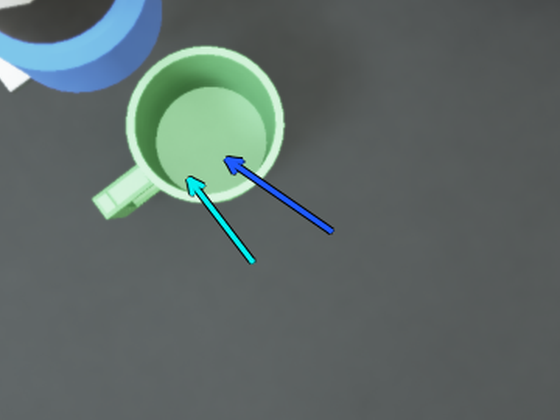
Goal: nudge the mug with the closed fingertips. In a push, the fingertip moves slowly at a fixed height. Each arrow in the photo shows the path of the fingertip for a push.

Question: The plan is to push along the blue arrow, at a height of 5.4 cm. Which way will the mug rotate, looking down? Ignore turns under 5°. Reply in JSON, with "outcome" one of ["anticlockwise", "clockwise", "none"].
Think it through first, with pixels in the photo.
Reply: The push goes from [330, 230] to [227, 159].
In the photo, it goes mostly left.
The center of mass is at [199, 142]. Projected to the push's height, it's at [197, 138].
The push's line passes through the center of mass.
Pushing left, through the center of mass, slides it with almost no turn.
Answer: {"outcome": "none"}
